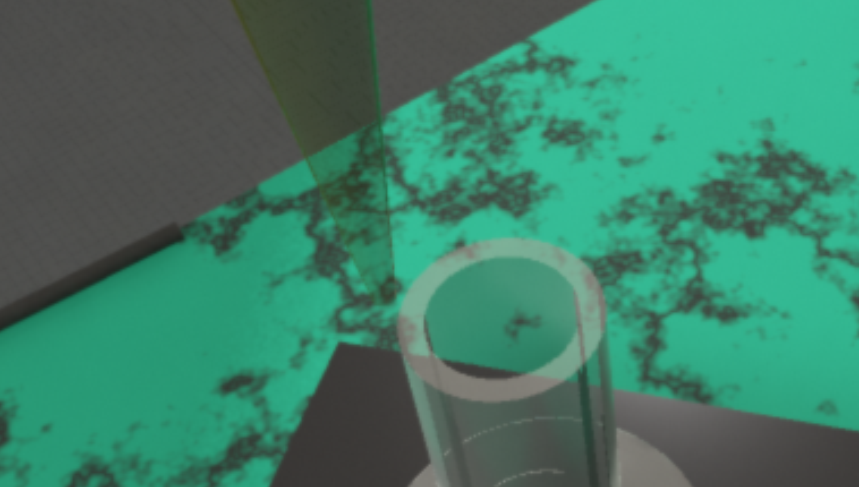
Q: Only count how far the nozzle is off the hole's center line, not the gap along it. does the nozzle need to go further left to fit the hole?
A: no

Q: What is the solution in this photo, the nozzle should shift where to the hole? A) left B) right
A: B

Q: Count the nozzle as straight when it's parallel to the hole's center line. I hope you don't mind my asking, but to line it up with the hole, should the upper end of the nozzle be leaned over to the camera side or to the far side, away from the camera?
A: Far side

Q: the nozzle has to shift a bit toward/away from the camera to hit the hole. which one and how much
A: away, 0.7 mm

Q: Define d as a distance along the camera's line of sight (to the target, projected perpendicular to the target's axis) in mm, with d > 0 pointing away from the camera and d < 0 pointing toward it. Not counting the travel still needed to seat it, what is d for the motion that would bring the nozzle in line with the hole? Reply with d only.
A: 0.7

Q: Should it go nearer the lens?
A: No
